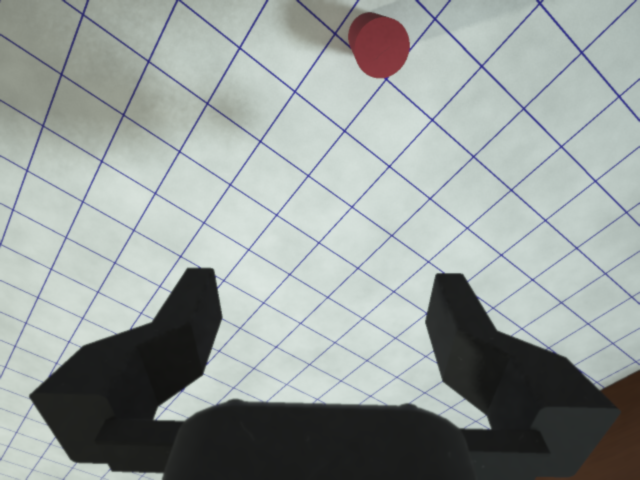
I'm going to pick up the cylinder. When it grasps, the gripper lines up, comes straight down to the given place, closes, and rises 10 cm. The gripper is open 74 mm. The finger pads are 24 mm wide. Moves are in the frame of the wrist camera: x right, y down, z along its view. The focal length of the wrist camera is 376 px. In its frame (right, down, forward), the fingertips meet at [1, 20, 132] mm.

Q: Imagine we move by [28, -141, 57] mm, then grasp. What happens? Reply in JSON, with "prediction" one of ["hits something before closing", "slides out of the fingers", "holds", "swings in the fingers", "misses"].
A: {"prediction": "slides out of the fingers"}

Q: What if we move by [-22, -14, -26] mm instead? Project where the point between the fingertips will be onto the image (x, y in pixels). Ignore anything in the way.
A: [245, 259]

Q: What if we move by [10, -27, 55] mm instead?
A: [342, 226]

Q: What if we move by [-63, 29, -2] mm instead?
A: [142, 382]

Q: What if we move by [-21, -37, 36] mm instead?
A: [275, 201]

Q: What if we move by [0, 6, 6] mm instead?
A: [323, 309]

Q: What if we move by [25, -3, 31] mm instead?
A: [379, 278]

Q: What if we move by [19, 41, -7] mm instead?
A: [379, 423]

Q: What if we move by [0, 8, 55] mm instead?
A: [322, 295]
